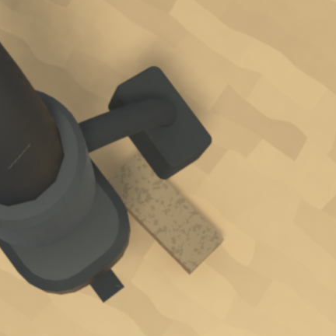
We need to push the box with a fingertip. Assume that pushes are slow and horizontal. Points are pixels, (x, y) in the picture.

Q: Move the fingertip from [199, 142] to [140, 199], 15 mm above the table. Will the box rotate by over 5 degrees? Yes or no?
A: Yes
